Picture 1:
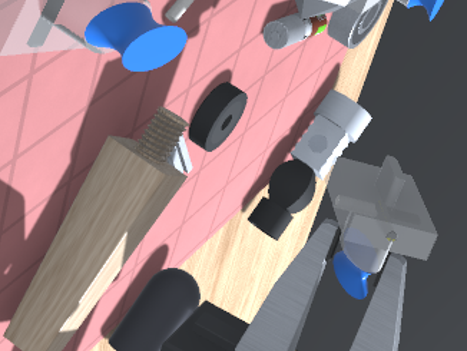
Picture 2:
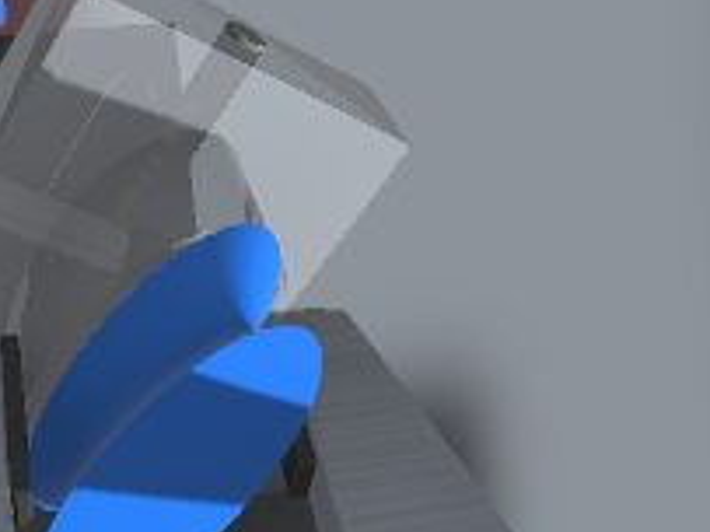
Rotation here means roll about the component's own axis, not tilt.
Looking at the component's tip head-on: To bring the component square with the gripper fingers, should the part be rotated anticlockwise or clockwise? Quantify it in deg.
clockwise, 31 degrees
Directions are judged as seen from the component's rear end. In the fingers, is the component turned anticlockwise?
no
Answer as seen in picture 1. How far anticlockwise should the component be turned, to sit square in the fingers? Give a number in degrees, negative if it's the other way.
-31
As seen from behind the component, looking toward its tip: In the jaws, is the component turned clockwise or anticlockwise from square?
clockwise
